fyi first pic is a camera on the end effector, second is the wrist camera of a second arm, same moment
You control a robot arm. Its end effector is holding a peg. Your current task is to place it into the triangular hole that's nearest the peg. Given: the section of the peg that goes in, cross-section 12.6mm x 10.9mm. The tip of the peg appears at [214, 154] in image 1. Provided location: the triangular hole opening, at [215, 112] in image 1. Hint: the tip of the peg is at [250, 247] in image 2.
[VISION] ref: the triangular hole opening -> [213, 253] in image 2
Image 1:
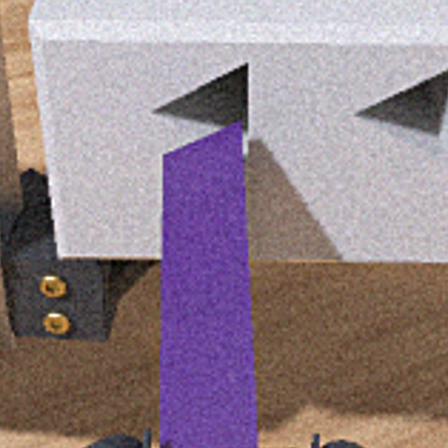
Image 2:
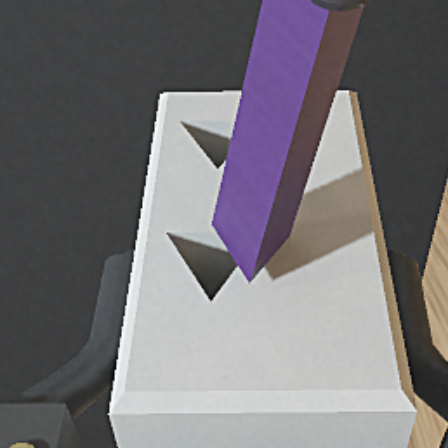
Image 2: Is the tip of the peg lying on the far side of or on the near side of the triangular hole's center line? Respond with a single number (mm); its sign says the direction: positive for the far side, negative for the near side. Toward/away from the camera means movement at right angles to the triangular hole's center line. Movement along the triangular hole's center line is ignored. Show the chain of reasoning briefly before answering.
Image 2: tip at [250, 247], triangular hole at [213, 253]
Image 1: tip at [214, 154], triangular hole at [215, 112]
Let g be the gap along the axis, d the offset away from image 2's camera, and s the offset to the right in image 2
s ≈ 5.7 mm
In image 2 it looks 0.6 mm out along the axis: 0.64 g + 0.77 d - 0.03 s = 0.6
In image 1 it looks 0.5 mm across the axis (right is positive): 0.99 d + 0.15 s = 0.5
Solving: g = 1.6 mm, d = -0.4 mm
=> -0.4

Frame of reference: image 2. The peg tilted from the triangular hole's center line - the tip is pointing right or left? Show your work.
Tip at [250, 247]
30 mm back along its center line: [295, 85]
If it were straight, that would be at [247, 91]
The difference has a component of 48.9 px right
At about 7.82 px/mm, that's 48.9 / 7.82 = 6.3 mm
Its rear end leans asin(6.3 / 30) = 12° that way, so its tip points left
=> Left

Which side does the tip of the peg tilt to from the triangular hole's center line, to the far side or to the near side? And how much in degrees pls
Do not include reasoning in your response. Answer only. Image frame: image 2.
Near side, 3°

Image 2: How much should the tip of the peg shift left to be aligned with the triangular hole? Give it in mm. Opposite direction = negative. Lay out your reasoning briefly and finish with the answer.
Tip at [250, 247], triangular hole at [213, 253]
Gap along the axis ≈ 1.6 mm
Pushed straight in, it lands at [250, 254]
Its miss has a component of 37.0 px right
Scale that way ≈ 6.46 px/mm
Offset = 37.0 / 6.46 = 5.7 mm
=> 5.7

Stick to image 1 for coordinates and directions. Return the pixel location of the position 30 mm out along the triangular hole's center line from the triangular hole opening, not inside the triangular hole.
[202, 241]

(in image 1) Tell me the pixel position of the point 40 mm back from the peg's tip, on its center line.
[221, 390]

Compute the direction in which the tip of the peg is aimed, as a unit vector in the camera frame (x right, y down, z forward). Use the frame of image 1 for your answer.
[-0.04, -0.77, 0.63]

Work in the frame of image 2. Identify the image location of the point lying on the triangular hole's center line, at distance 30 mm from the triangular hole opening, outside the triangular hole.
[203, 101]

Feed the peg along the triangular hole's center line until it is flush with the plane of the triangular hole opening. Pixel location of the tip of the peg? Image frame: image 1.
[215, 148]
